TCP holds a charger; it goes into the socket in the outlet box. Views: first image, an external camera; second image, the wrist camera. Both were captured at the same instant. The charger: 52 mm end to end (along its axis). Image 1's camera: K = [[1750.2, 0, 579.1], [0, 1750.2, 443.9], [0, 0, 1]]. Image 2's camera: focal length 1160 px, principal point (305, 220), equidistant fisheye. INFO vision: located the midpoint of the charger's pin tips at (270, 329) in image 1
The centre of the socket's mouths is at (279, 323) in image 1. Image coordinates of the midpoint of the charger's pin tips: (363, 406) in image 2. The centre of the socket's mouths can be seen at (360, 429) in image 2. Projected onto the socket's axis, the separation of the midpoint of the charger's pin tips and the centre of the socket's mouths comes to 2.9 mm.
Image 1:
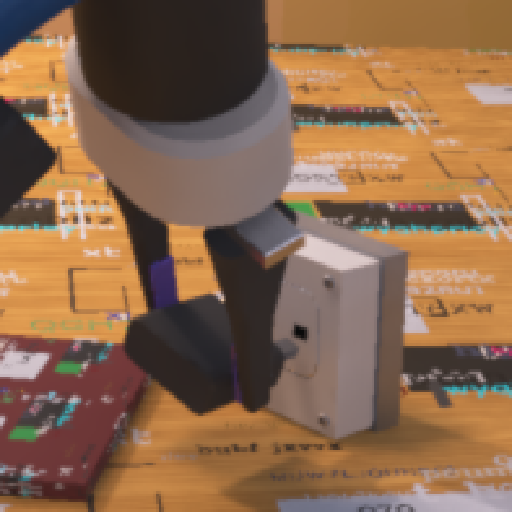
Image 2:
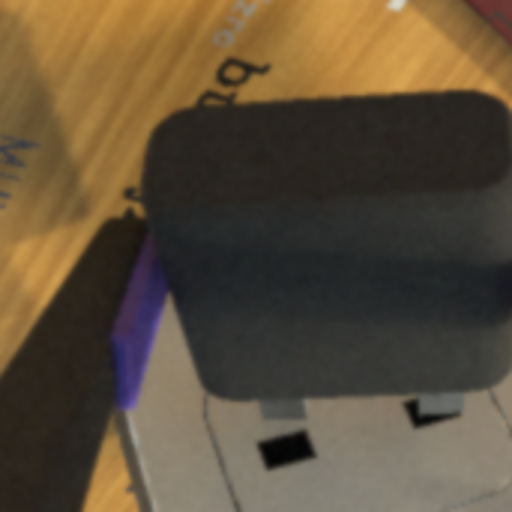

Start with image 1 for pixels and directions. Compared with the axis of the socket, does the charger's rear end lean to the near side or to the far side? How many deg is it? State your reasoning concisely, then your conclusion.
Tip at (270, 329)
50 mm back along its center line: (169, 365)
If it were straight, that would be at (157, 360)
The difference has a component of 9.0 px to the near side
At about 1.77 px/mm, that's 9.0 / 1.77 = 5.1 mm
Its rear end leans asin(5.1 / 50) = 6° that way, so its tip points to the far side
So: 6° to the near side

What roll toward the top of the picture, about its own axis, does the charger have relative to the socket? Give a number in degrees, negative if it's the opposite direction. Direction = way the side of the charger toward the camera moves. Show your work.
Across its tip, its midline runs from (243, 306) to (299, 351)
Matched to the socket, that would run from (241, 318) to (301, 339)
So it's rolled about 20° toward the bottom of the picture
So: -20

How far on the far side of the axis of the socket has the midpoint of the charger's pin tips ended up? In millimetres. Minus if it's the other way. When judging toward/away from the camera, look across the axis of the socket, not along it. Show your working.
Image 1: tip at (270, 329), socket at (279, 323)
Image 2: tip at (363, 406), socket at (360, 429)
Let g be the gap along the axis, d the offset away from image 1's camera, and s the offset downward in image 1
s ≈ 1.0 mm
In image 1 it looks 3.3 mm out along the axis: 0.78 g + 0.63 d = 3.3
In image 2 it looks 0.3 mm across the axis (right is positive): 0.65 d - 0.76 s = 0.3
Solving: g = 2.9 mm, d = 1.6 mm
So: 1.6
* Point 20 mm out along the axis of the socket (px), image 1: (235, 335)
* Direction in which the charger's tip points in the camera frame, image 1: [0.54, -0.29, 0.79]
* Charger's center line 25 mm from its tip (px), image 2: (348, 299)
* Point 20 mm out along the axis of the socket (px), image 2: (365, 343)
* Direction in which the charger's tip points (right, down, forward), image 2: [0.11, 0.67, 0.74]
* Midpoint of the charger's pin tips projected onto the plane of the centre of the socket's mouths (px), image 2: (362, 418)
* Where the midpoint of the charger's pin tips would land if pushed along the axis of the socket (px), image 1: (277, 327)

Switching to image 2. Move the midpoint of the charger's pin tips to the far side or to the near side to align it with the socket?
Near side
